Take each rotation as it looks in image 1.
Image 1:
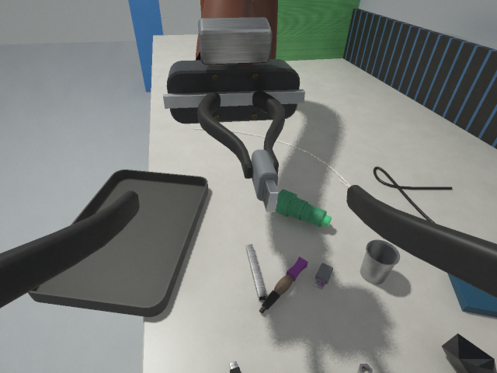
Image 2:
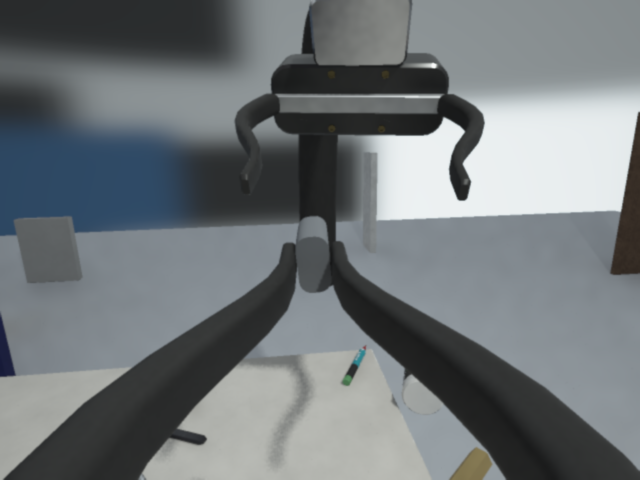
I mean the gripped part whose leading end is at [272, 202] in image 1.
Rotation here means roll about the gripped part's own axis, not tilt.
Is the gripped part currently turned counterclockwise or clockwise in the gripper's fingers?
clockwise
